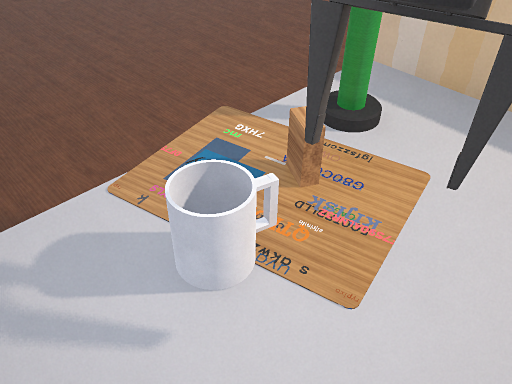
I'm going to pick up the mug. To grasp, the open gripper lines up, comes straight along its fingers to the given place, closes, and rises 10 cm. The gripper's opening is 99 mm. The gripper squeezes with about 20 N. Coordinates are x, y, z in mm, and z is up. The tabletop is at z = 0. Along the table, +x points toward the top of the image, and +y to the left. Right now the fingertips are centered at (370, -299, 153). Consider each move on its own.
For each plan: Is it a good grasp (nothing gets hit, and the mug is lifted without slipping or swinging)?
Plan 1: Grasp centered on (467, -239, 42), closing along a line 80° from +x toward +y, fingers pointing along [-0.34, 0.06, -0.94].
No
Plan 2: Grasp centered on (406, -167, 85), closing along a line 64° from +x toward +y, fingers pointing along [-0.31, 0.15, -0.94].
Yes
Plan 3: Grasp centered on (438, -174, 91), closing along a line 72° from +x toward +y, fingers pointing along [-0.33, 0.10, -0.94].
No
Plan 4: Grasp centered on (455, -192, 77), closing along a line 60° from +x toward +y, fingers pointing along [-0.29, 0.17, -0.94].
Yes
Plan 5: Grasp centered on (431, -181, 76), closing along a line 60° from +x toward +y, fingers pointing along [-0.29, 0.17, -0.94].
Yes
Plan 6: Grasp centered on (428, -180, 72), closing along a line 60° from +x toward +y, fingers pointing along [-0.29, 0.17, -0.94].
Yes
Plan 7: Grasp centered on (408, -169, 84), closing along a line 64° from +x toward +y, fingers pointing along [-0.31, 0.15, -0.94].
Yes
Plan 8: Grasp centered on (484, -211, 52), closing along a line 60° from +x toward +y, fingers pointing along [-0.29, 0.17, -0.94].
No
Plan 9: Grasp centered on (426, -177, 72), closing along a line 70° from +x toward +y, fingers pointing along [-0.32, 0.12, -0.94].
Yes
